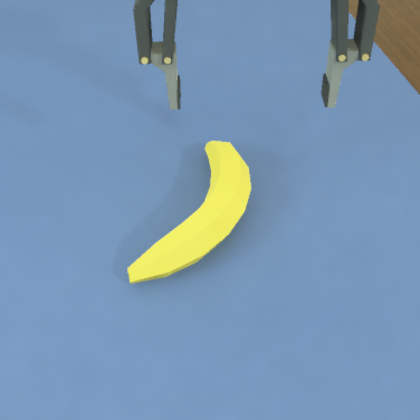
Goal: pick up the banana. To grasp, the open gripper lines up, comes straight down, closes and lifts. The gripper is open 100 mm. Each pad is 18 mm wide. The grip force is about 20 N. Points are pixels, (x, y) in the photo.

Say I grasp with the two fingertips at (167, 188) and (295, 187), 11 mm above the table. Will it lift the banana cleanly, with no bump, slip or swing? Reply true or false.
true
